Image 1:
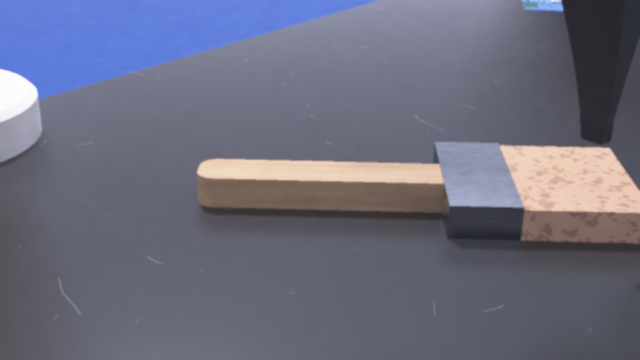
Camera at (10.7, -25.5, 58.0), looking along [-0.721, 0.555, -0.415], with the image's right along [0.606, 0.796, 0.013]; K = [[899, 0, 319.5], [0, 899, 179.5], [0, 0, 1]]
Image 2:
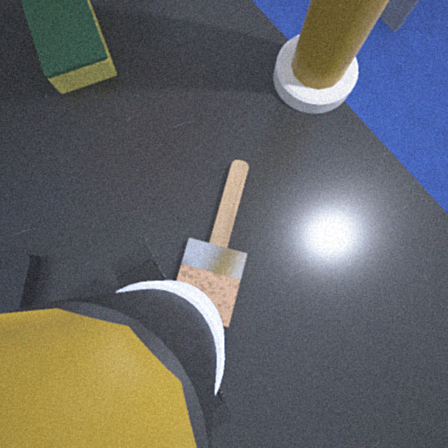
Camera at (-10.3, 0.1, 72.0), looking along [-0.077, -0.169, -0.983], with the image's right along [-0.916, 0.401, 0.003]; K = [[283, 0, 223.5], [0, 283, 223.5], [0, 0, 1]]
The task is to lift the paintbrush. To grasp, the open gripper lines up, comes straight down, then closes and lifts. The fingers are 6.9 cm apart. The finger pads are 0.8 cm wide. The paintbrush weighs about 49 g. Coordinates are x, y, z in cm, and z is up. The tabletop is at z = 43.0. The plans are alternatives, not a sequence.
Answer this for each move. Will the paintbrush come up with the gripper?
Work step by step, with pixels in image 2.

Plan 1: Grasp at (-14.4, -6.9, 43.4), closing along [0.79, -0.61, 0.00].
Open fingertips: (200, 191) and (264, 206)
Their height above the table: 0.4 cm
Way in: clear.
The fingers overlap it by 0.8 cm from their tips.
Width at the pads: 1.7 cm
Once gripped, the pads press on it head-on.
Weight: about 49 g
Center of mass: (216, 254), 6.0 cm horizontally from the middle of where it's gripped
The pads can hold that.
Answer: Yes.

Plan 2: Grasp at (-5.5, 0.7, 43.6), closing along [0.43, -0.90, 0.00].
Open fingertips: (154, 279) and (206, 328)
Their height above the table: 0.6 cm
Way in: clear.
The fingers overlap it by 0.6 cm from their tips.
They meet a corner or a slope.
That's too steep for friction to hold.
Answer: No.

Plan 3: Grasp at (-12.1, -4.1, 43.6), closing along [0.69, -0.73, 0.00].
Open fingertips: (191, 218) and (254, 245)
Their height above the table: 0.6 cm
Way in: clear.
The fingers overlap it by 0.6 cm from their tips.
Width at the pads: 1.8 cm
Once gripped, the pads press on it about 5° from head-on.
Weight: about 49 g
Center of mass: (216, 254), 2.4 cm horizontally from the middle of where it's gripped
The pads can hold that.
Answer: Yes.

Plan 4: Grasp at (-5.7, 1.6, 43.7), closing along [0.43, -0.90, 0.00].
Open fingertips: (158, 287) and (211, 336)
Their height above the table: 0.7 cm
Way in: clear.
The fingers overlap it by 0.5 cm from their tips.
They meet a corner or a slope.
That's too steep for friction to hold.
Answer: No.

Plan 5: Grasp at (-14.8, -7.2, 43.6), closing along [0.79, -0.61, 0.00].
Open fingertips: (202, 186) and (266, 202)
Their height above the table: 0.6 cm
Way in: clear.
The fingers overlap it by 0.6 cm from their tips.
Width at the pads: 1.7 cm
Once gripped, the pads press on it head-on.
Weight: about 49 g
Center of mass: (216, 254), 6.5 cm horizontally from the middle of where it's gripped
The pads can hold that.
Answer: Yes.
